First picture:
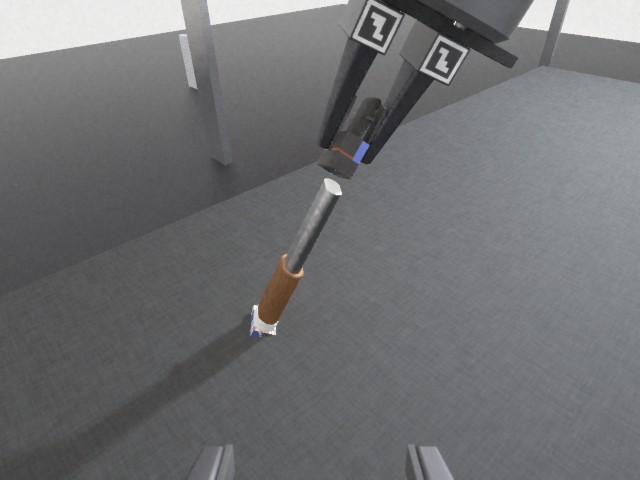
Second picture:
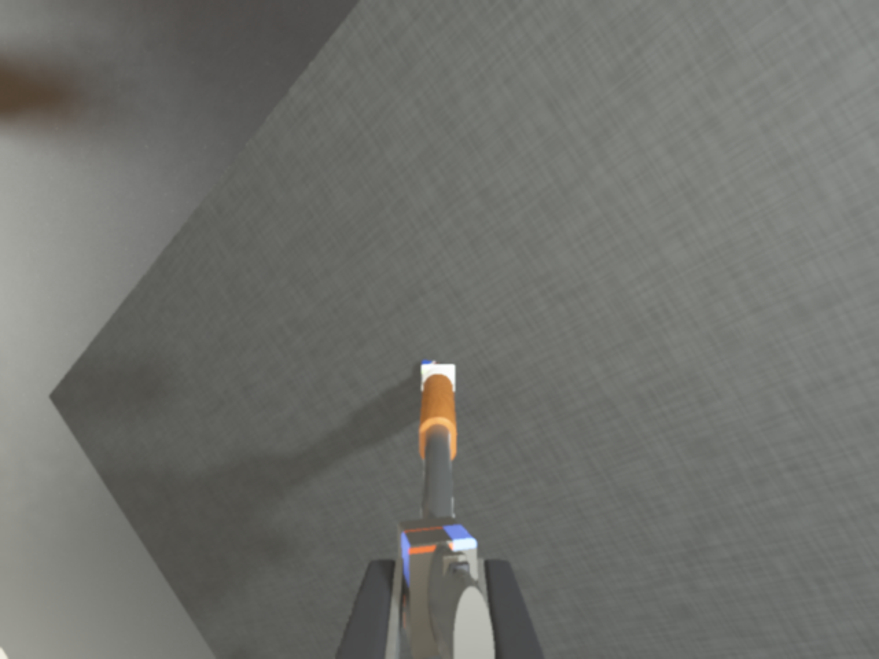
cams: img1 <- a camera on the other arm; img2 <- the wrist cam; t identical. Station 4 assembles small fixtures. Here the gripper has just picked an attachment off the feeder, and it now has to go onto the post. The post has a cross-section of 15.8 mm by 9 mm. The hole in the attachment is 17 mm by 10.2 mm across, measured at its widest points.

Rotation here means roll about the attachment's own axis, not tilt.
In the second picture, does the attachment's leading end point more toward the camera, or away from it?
away
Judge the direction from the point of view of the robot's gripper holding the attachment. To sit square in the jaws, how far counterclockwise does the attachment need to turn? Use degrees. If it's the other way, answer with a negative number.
-3
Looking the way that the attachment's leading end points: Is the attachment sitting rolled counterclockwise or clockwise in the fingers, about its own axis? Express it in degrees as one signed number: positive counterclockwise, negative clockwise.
3
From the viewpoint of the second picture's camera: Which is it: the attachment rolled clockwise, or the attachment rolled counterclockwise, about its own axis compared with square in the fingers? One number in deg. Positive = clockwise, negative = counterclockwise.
-3
